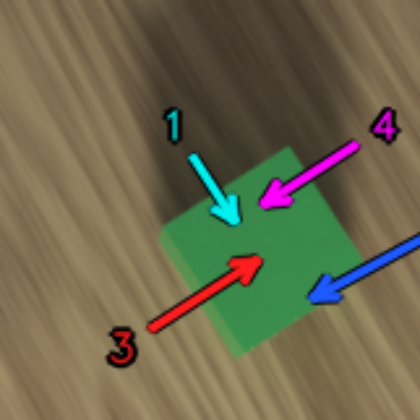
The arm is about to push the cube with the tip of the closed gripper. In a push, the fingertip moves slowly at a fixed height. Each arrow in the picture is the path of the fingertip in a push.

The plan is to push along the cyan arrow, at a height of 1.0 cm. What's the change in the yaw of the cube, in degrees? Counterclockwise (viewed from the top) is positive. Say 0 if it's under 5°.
0
